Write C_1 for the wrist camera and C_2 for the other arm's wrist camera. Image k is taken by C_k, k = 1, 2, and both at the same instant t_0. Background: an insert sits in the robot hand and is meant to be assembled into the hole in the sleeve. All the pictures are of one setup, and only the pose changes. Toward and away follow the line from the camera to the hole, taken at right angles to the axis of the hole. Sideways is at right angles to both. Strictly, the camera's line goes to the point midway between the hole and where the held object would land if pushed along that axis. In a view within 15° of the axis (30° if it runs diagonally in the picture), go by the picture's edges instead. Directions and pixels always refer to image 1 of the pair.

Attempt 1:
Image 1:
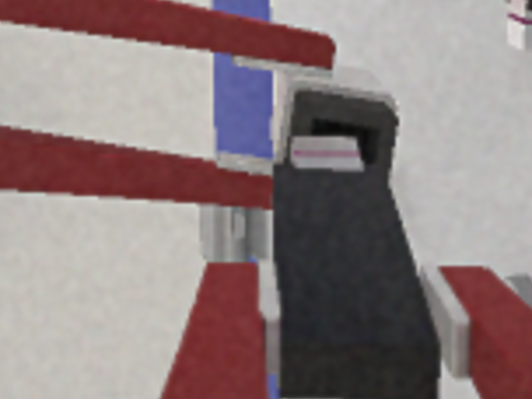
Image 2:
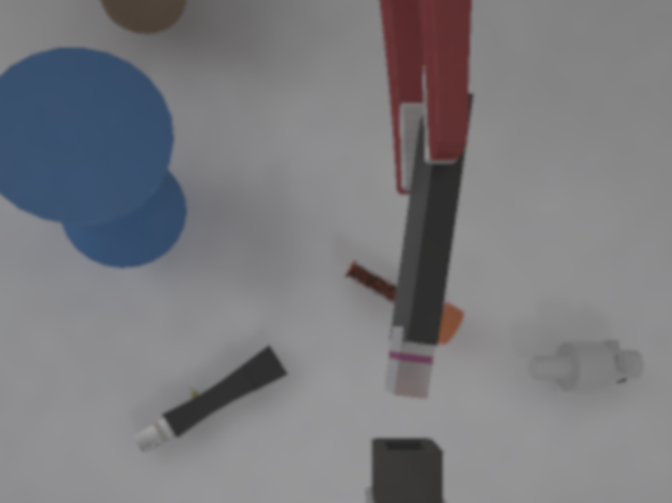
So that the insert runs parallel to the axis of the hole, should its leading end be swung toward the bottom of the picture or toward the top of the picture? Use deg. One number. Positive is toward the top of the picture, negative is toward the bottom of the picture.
-8

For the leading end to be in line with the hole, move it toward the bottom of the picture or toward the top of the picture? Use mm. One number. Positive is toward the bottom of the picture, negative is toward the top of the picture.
+1.2

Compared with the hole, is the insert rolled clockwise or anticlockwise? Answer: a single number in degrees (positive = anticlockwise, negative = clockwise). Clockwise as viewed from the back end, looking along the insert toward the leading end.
+8
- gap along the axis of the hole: 11.7 mm

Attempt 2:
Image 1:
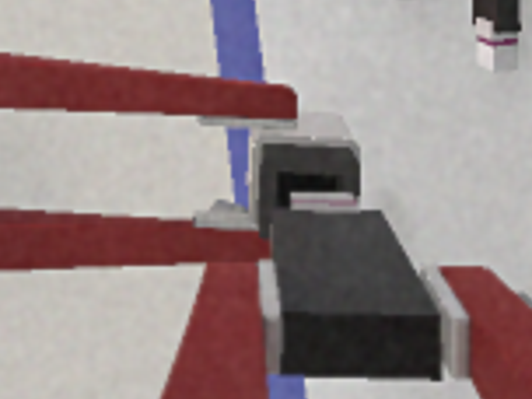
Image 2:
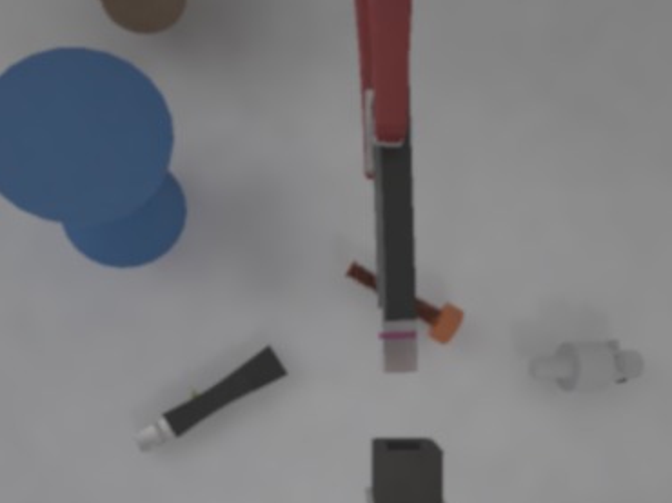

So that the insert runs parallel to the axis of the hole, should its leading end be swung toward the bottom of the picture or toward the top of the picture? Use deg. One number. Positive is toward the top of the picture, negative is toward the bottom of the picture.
+2

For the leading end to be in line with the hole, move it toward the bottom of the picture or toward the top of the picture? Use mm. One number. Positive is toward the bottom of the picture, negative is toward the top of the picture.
+1.6

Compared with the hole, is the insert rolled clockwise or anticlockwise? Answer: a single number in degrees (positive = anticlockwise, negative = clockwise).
+2
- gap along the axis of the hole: 16.5 mm

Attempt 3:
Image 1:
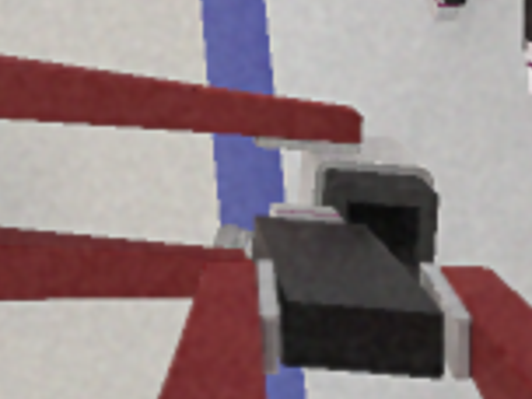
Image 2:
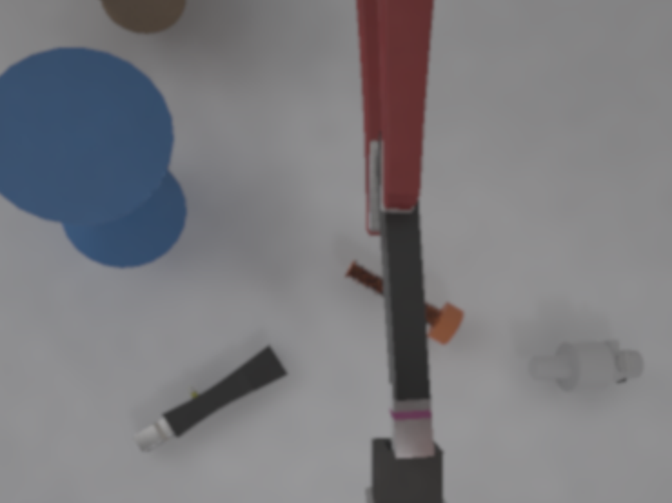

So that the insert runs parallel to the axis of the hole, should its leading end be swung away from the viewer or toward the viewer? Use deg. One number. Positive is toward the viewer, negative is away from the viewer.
+2

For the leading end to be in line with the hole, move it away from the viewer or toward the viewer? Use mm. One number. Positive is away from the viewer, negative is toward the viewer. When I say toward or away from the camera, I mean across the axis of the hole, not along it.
+6.2

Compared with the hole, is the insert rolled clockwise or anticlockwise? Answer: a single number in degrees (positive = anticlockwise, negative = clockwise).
0
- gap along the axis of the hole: 0.8 mm

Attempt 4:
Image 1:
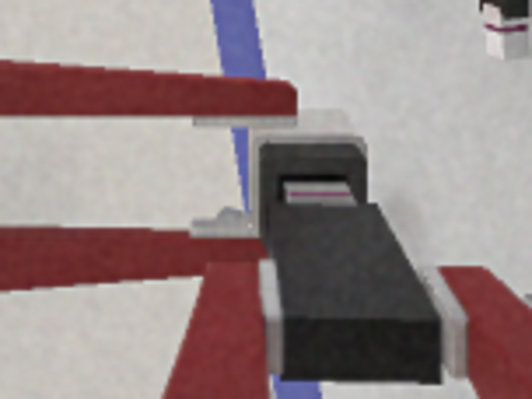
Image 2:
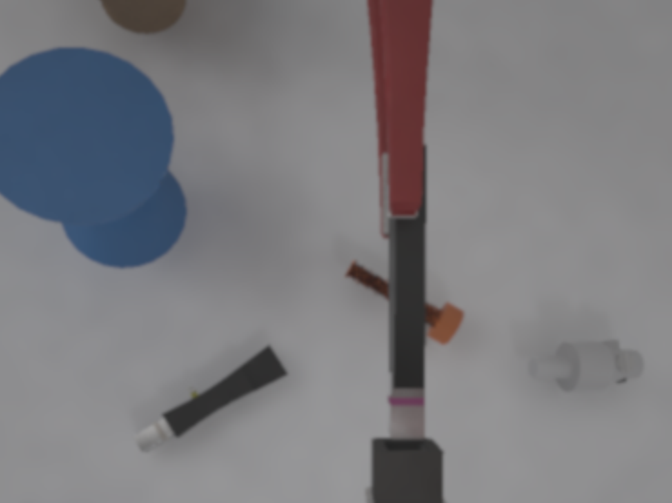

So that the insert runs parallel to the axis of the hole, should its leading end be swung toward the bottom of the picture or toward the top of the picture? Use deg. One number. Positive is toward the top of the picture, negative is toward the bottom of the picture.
0

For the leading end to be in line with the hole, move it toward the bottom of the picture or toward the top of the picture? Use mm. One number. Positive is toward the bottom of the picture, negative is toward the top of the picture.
0.0

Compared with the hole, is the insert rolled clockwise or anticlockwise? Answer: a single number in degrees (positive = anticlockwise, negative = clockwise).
0
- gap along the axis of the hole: 2.1 mm

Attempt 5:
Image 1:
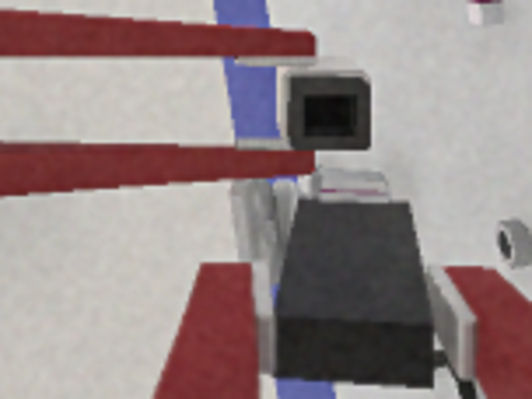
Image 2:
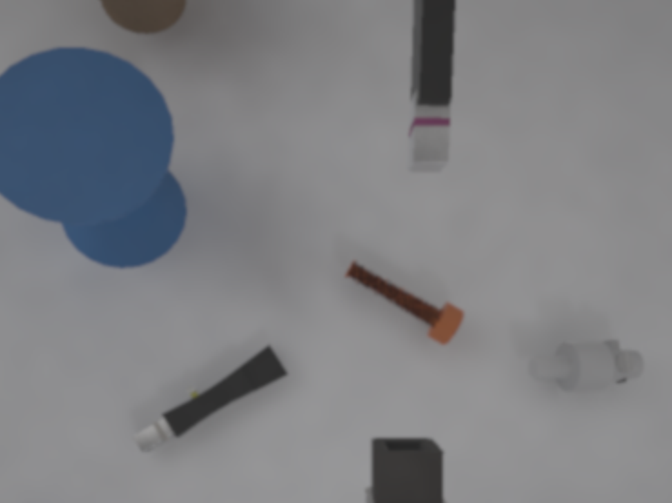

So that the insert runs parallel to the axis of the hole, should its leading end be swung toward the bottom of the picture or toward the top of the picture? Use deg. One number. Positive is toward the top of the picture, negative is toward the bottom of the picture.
-1

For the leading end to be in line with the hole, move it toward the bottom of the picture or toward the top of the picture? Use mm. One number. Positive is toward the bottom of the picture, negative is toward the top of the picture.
-4.2

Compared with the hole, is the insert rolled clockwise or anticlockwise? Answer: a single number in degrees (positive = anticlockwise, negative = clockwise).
0
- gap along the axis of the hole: 60.5 mm

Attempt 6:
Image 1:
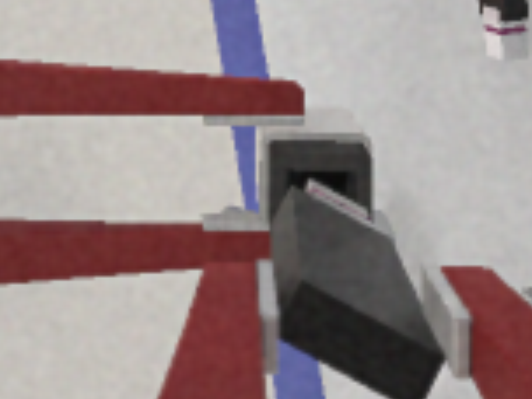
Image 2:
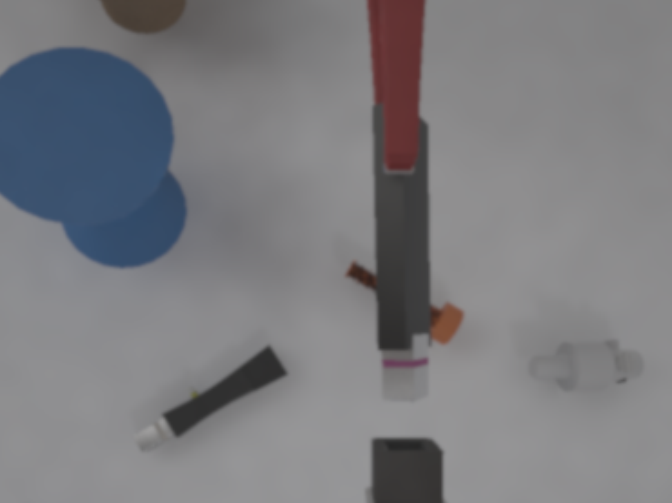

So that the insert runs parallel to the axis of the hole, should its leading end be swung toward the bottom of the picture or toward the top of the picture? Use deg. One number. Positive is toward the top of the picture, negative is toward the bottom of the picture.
+2

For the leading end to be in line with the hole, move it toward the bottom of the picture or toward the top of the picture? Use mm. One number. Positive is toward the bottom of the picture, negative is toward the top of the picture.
-0.2

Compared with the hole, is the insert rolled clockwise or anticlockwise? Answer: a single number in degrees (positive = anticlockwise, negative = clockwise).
-27
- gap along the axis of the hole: 10.5 mm
